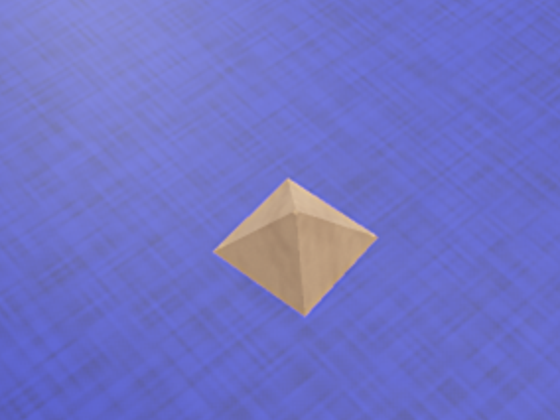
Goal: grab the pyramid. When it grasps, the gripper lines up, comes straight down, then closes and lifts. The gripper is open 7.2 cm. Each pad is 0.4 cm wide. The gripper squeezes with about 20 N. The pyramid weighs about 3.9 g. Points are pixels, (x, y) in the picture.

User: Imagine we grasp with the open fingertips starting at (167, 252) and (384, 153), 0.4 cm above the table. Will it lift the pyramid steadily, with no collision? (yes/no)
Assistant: no
